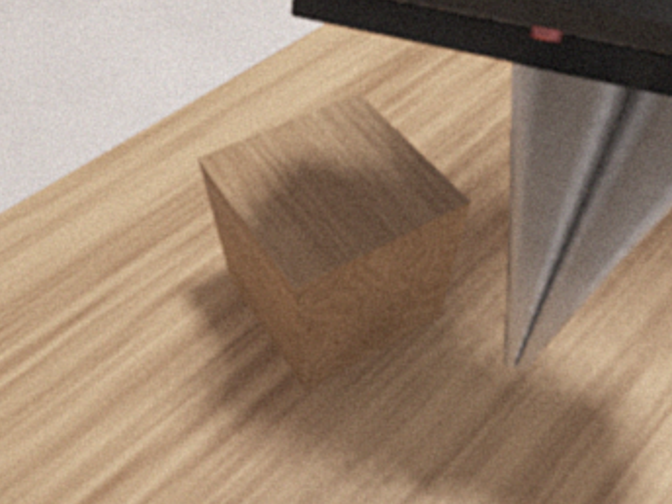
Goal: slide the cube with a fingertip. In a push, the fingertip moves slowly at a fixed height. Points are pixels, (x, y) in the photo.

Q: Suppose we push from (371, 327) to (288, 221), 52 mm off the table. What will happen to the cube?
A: It slides, and turns clockwise by about 30° (seen from above).
